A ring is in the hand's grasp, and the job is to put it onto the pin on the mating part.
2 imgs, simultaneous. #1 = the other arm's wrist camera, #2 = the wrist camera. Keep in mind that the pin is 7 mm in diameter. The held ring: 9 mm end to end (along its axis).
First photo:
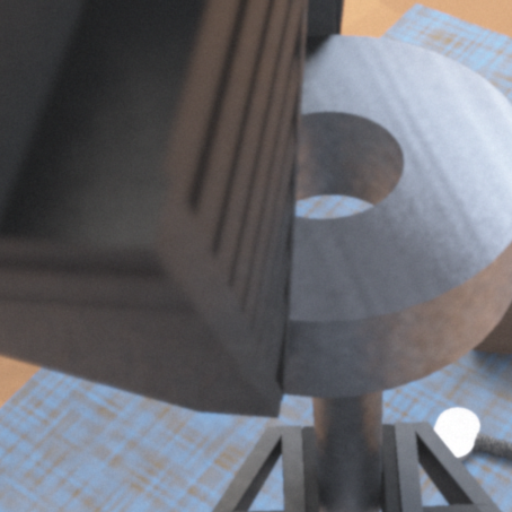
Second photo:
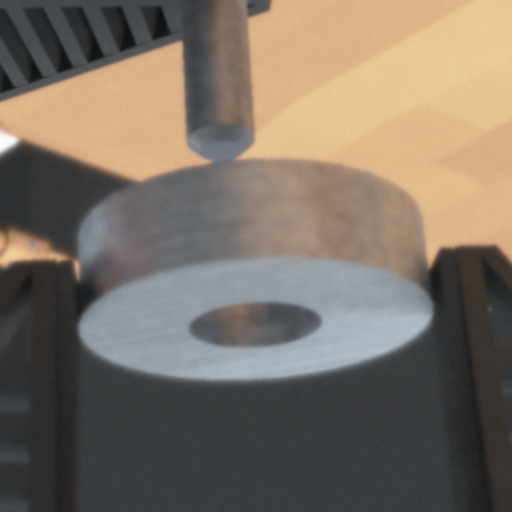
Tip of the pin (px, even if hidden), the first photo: (346, 339)
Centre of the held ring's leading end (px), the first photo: (328, 245)
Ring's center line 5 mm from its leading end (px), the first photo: (327, 203)
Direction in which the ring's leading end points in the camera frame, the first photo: [0.06, 0.59, 0.81]
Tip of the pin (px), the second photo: (221, 151)
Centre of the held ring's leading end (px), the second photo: (249, 234)
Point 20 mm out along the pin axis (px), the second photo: (231, 339)
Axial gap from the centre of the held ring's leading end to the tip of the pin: 9.9 mm
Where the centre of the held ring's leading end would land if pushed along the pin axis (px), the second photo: (243, 143)
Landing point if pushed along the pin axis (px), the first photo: (331, 320)
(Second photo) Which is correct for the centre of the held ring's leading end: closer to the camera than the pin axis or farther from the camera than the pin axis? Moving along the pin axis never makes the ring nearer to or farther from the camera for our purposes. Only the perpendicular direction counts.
Closer
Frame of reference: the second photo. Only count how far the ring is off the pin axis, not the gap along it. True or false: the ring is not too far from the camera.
True
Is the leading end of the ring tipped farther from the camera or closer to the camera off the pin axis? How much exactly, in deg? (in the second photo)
Farther, 0.1°
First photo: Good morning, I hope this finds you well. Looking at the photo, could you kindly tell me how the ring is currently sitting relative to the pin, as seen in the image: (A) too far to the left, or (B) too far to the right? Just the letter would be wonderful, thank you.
A
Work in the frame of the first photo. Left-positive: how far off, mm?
1.3 mm
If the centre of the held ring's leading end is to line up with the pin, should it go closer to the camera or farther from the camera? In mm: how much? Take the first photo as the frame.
Closer, 2.4 mm
